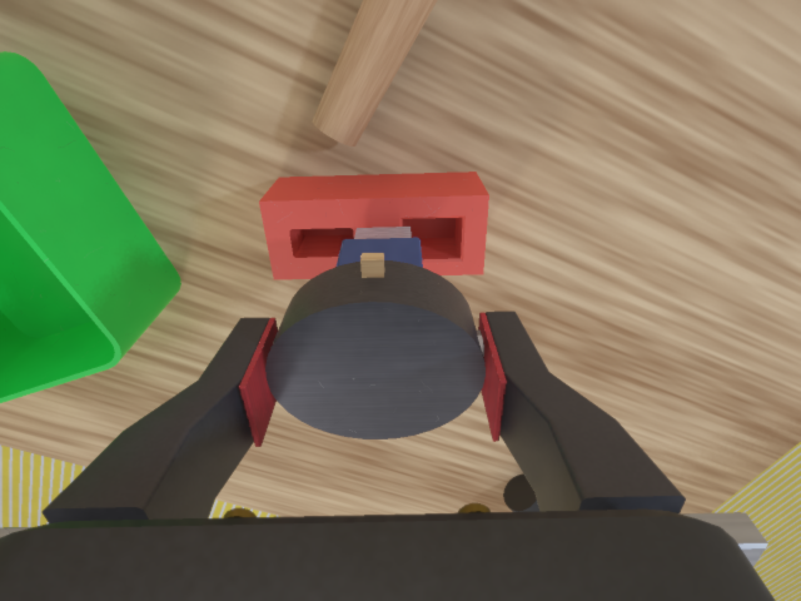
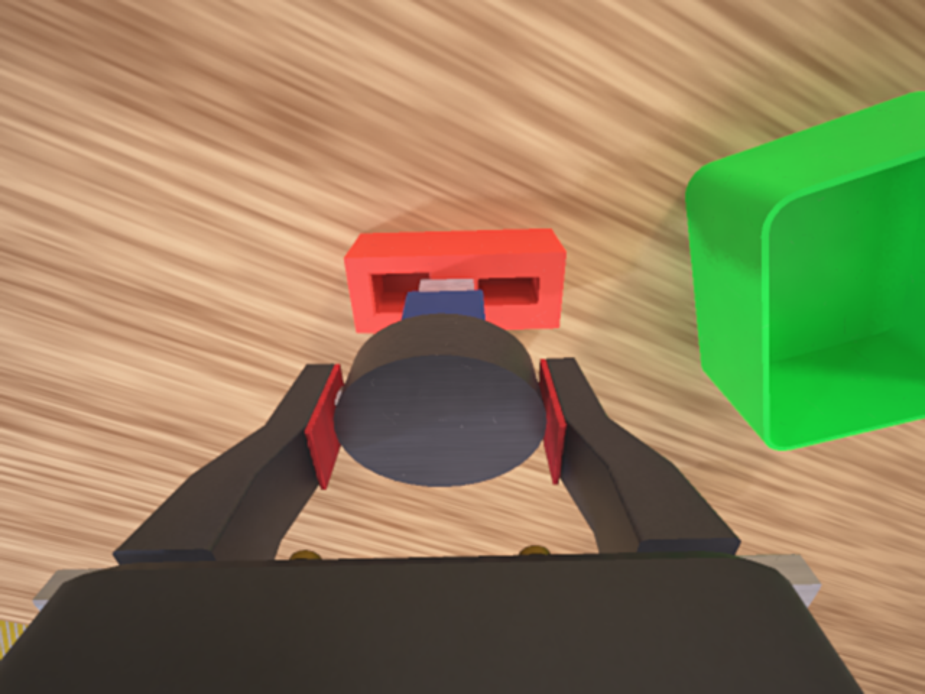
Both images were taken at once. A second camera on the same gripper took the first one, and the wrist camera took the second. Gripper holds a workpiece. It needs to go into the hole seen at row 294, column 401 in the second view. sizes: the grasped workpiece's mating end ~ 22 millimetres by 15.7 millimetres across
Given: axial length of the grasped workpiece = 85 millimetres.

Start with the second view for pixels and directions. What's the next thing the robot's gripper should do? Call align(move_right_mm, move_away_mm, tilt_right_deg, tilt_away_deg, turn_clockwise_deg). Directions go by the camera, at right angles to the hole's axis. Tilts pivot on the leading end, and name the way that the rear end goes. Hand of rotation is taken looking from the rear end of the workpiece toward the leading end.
align(-19.7, 4.5, 0, 0, 0)

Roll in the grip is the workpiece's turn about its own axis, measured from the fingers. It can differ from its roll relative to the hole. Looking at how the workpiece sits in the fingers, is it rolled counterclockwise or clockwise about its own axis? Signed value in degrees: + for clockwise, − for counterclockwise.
0
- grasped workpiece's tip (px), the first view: (384, 244)
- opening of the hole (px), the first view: (432, 240)
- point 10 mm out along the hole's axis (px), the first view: (433, 249)
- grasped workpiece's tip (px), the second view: (448, 295)
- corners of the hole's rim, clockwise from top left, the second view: (370, 274), (429, 273), (431, 313), (375, 314)
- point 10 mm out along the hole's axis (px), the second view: (399, 304)
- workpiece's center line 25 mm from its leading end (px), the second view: (446, 322)
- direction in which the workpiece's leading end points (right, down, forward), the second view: [0.00, -0.51, 0.86]
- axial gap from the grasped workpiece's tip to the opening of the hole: 3 mm
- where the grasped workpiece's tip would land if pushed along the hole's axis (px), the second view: (448, 293)
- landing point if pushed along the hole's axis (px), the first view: (384, 241)
